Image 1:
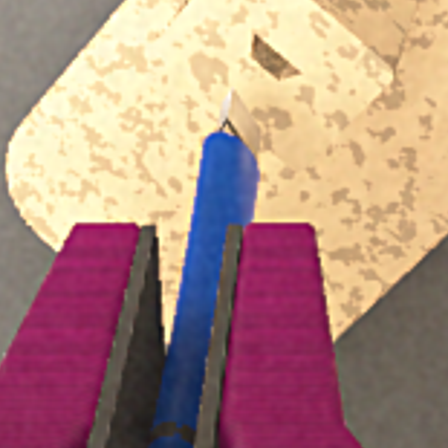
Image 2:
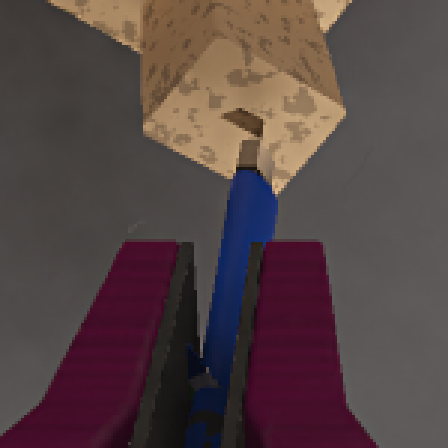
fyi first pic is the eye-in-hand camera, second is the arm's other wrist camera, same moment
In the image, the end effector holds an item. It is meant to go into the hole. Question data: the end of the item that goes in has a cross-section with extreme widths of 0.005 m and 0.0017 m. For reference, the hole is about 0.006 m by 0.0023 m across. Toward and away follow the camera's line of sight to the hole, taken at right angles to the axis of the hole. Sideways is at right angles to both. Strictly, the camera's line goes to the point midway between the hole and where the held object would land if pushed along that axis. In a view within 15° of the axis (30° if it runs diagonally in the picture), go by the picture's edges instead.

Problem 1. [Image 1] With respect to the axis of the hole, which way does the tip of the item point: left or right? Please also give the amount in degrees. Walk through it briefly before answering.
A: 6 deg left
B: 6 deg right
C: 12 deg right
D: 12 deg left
Tip at (239, 111)
30 mm back along its center line: (198, 370)
If it were straight, that would be at (110, 335)
The difference has a component of 93.5 px right
At about 15.54 px/mm, that's 93.5 / 15.54 = 6.0 mm
Its tail end leans asin(6.0 / 30) = 12° that way, so its tip points left
So: D
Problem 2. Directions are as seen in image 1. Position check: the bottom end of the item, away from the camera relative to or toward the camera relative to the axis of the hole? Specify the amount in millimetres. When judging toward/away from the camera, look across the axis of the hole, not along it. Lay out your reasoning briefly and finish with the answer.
Image 1: tip at (239, 111), hole at (271, 60)
Image 2: tip at (260, 154), hole at (246, 121)
Let g be the gap along the axis, d the offset away from image 1's camera, and s the offset to the right in image 1
s ≈ -0.2 mm
In image 1 it looks 5.1 mm out along the axis: 0.5 g + 0.87 d = 5.1
In image 2 it looks 3.7 mm out along the axis: 0.58 g - 0.68 d - 0.44 s = 3.7
Solving: g = 7.8 mm, d = 1.4 mm
So: 1.4 mm away
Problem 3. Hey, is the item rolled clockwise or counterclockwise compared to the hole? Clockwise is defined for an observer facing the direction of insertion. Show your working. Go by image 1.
Across its tip, its midline runs from (230, 115) to (247, 107)
Matched to the hole, that would run from (233, 118) to (245, 105)
So it's rolled about 22° clockwise
So: Clockwise
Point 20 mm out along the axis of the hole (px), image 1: (206, 175)
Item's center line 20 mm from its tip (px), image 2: (240, 282)
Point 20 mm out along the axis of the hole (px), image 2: (265, 243)
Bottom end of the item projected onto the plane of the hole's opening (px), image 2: (253, 111)
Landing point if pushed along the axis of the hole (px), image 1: (262, 71)
